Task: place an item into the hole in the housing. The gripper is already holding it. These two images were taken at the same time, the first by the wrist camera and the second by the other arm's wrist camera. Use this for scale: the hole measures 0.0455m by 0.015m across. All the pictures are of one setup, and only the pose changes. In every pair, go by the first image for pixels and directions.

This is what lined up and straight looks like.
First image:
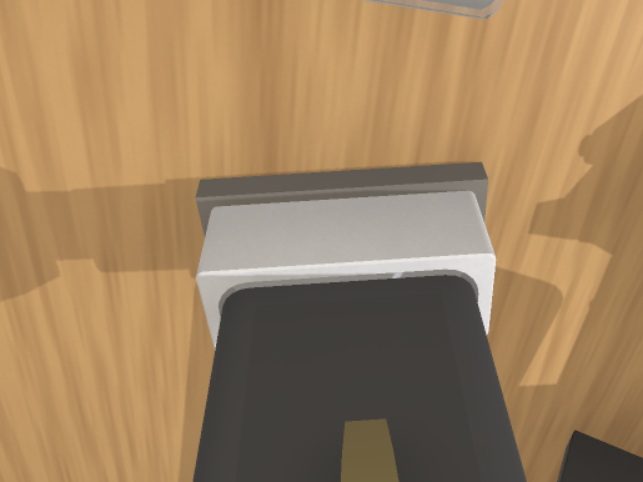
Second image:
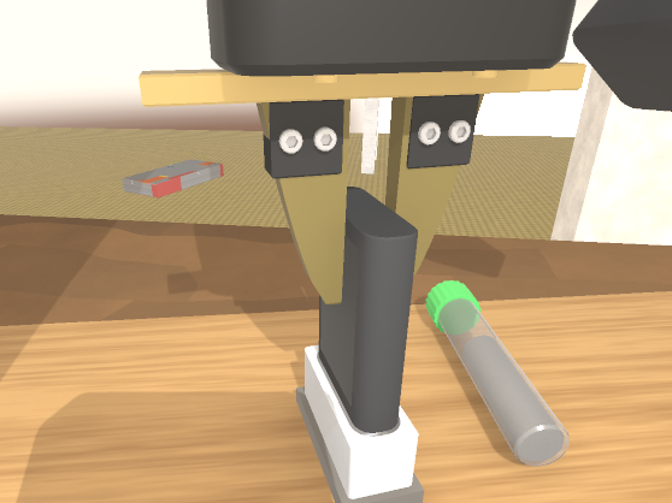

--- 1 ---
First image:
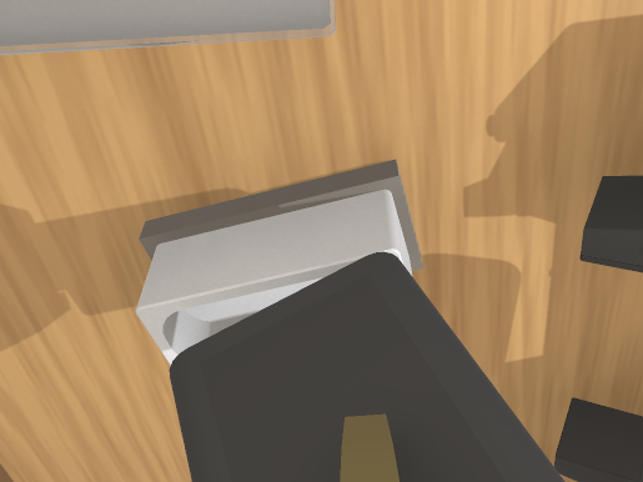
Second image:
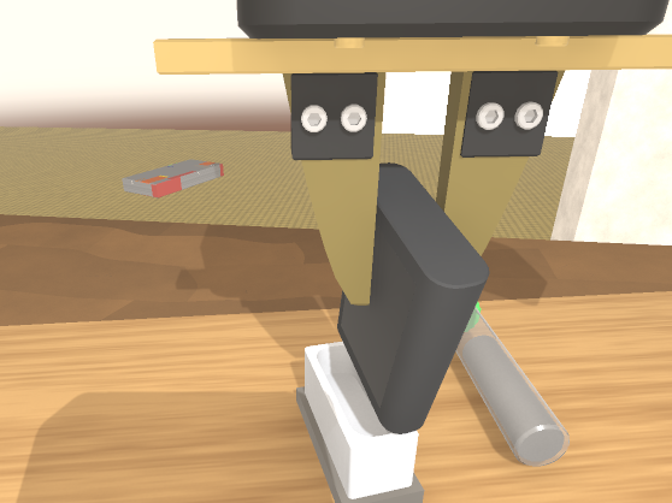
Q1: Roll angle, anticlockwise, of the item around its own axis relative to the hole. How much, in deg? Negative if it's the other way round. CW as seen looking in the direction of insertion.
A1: 3.1
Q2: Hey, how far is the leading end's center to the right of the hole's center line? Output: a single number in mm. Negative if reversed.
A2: 2.1
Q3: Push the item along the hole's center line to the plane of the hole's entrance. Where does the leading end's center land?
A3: (293, 293)
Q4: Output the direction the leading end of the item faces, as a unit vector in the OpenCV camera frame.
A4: [-0.37, -0.54, 0.76]

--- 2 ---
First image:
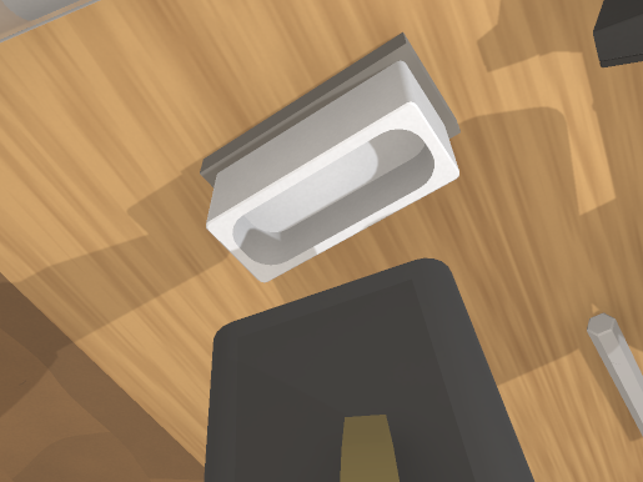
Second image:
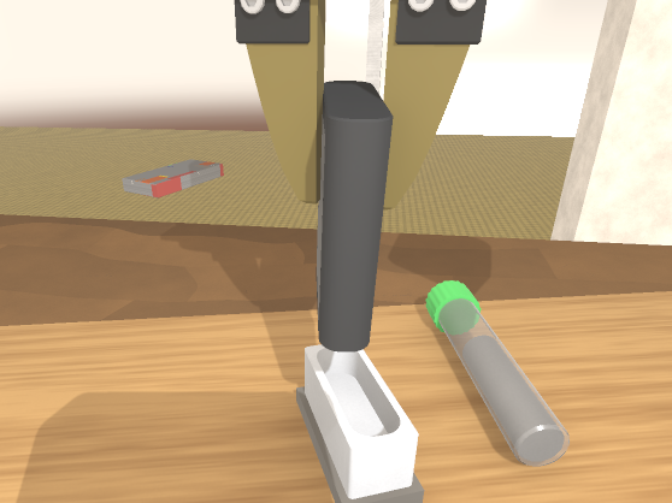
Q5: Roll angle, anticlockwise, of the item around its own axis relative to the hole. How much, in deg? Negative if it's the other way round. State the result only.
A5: -14.9
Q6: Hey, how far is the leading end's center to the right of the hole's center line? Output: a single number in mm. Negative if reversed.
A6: 0.0
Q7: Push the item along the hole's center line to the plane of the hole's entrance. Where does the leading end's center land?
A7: (331, 223)
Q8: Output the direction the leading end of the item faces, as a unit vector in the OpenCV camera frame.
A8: [-0.14, -0.59, 0.80]

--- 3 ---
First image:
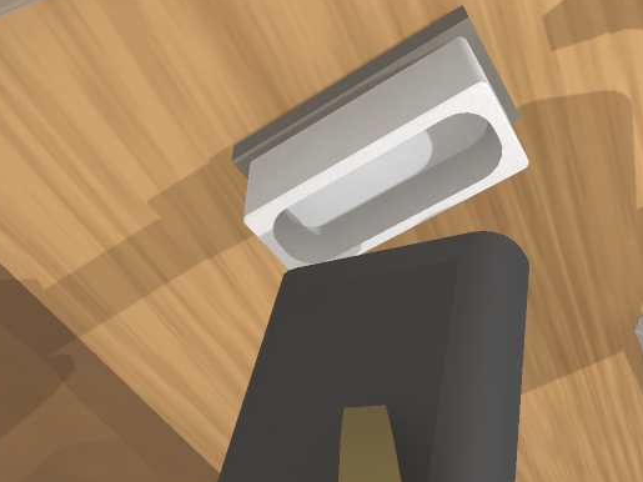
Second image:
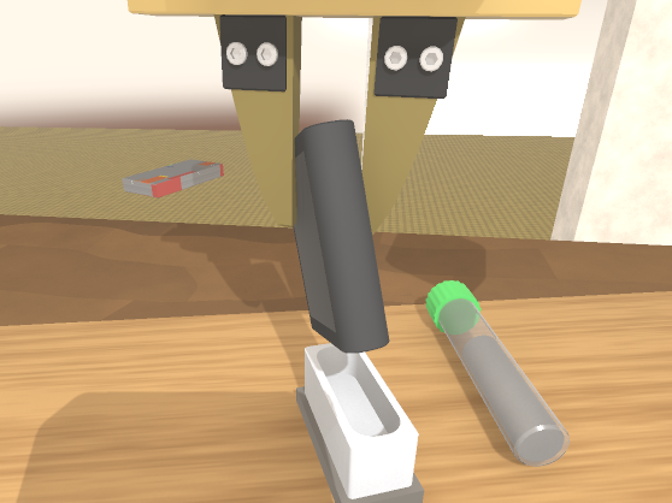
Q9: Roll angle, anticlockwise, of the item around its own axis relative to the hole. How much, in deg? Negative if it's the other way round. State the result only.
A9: -0.6
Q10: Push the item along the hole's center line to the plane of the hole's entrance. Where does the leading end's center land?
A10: (386, 207)
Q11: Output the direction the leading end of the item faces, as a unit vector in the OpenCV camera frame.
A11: [0.19, -0.80, 0.56]
